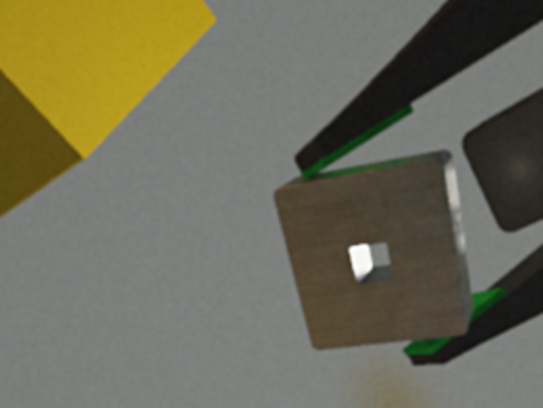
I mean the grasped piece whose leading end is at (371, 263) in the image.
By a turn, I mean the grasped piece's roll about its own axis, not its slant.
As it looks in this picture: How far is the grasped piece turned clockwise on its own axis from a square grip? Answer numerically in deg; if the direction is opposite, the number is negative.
19.4

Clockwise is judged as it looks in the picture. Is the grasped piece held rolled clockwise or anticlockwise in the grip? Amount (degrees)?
19.4° clockwise

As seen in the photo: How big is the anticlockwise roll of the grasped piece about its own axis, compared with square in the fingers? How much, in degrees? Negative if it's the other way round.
-19.4

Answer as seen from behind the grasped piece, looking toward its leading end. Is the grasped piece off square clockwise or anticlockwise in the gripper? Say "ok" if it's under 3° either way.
Anticlockwise
